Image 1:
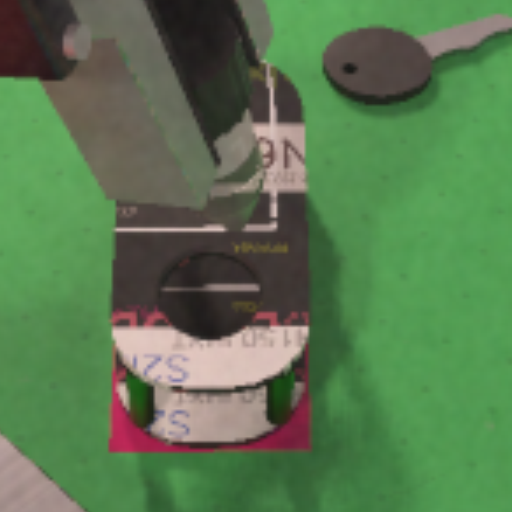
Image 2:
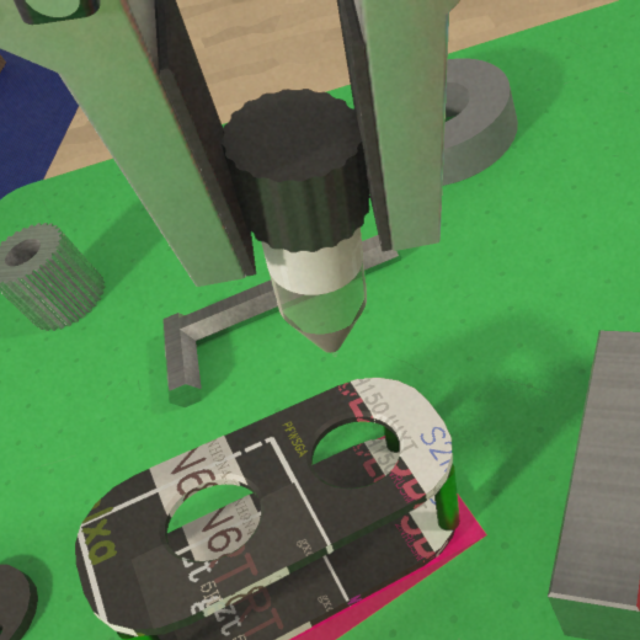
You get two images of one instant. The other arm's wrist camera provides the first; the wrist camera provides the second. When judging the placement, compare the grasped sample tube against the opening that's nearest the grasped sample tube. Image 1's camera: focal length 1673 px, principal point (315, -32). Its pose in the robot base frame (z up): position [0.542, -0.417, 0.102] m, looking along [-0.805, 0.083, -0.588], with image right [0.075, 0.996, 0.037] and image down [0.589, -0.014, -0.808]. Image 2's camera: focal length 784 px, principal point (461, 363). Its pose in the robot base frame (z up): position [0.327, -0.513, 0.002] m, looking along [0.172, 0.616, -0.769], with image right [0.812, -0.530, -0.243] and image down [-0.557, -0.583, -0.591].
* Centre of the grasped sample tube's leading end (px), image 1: (236, 222)
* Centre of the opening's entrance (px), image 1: (210, 293)
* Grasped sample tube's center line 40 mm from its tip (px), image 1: (188, 82)
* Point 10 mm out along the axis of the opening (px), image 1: (210, 264)
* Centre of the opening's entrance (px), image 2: (355, 448)
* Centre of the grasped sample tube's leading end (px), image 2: (331, 344)
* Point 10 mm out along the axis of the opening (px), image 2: (347, 417)
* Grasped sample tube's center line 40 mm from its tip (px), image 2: (302, 185)
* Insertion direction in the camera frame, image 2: [0.05, 0.70, 0.72]
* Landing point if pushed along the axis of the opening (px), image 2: (352, 431)
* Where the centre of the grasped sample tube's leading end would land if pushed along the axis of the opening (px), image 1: (234, 299)
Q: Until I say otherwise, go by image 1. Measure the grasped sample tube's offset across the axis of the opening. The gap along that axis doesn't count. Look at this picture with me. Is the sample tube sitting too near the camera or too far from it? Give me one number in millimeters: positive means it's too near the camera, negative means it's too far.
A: +1 mm
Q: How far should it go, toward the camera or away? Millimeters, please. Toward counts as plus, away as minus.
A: -1 mm
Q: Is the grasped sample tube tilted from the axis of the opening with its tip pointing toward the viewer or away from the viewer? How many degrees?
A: Toward, 1°
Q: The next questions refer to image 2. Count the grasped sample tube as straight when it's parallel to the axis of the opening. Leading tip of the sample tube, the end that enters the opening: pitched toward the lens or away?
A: Away
